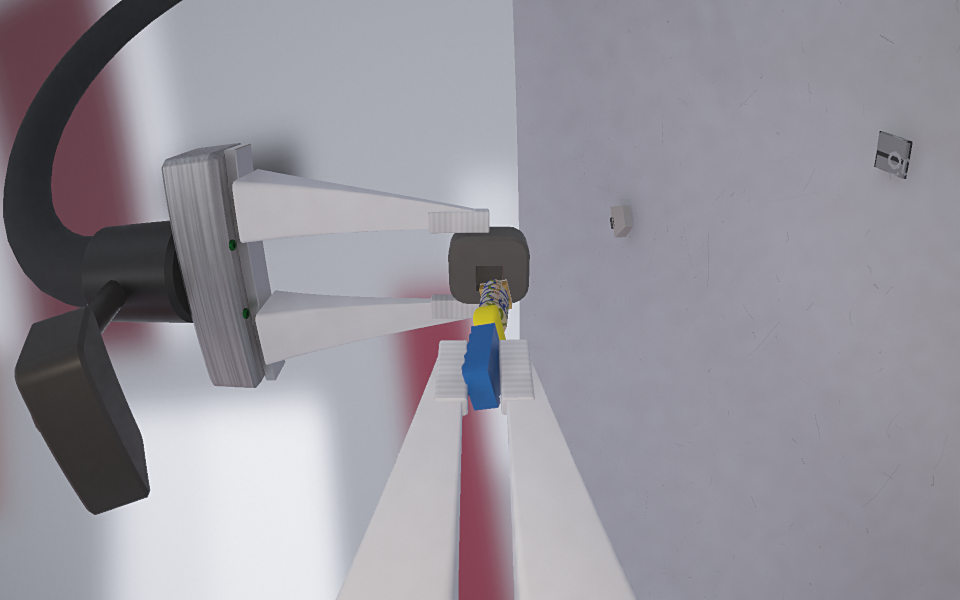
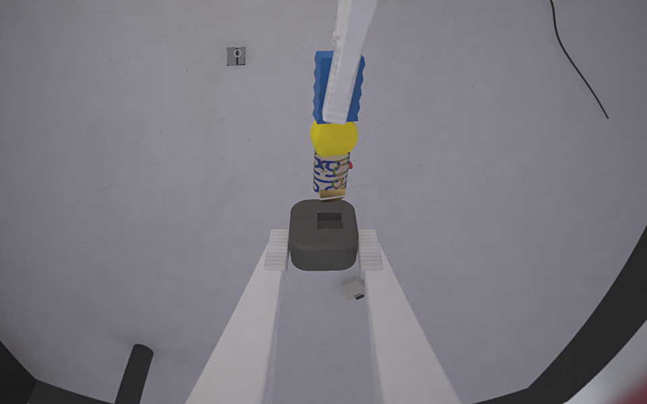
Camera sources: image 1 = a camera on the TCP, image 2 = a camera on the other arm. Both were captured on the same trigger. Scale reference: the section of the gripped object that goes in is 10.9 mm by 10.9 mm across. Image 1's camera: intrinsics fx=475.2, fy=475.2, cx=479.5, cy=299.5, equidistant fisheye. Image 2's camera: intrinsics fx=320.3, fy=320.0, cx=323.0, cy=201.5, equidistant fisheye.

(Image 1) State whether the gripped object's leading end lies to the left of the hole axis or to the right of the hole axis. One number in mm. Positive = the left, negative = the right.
-3.0
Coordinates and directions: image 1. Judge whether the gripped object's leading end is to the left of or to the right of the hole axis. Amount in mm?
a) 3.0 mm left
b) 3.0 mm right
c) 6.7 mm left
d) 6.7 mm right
b
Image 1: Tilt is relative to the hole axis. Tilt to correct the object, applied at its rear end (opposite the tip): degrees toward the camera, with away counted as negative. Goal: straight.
2°
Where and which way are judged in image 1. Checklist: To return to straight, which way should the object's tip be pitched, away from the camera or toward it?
The tip should be pitched 2° away from the camera.
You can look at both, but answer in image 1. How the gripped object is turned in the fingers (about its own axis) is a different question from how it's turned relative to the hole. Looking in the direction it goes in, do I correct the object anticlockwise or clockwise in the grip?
clockwise
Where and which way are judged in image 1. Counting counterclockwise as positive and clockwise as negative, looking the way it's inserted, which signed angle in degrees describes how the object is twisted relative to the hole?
13°
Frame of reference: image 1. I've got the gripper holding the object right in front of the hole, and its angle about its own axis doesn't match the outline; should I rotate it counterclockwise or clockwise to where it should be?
Rotate it 13° clockwise.
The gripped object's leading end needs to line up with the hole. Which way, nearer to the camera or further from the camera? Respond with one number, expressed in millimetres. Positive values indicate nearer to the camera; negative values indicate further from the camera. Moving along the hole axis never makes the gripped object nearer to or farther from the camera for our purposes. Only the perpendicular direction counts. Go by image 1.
-0.2
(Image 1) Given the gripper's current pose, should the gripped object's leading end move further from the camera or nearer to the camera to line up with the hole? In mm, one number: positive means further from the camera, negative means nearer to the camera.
0.2
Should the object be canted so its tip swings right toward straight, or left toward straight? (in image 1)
Left
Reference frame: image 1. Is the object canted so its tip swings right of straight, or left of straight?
Right
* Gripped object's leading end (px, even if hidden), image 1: (497, 289)
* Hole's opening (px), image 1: (489, 278)
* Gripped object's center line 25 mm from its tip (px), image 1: (492, 320)
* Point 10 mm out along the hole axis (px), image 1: (489, 288)
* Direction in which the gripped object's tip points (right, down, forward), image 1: [0.11, -0.47, 0.87]
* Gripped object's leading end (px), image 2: (328, 195)
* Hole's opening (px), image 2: (329, 219)
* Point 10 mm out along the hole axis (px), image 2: (329, 203)
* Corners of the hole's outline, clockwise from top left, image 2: (317, 212), (341, 211), (342, 228), (317, 228)
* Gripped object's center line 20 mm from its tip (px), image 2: (331, 160)
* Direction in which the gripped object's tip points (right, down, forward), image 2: [-0.05, 0.72, 0.70]
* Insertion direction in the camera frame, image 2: [0.00, 0.79, 0.62]
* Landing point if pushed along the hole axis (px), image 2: (328, 215)
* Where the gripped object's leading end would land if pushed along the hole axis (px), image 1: (496, 278)
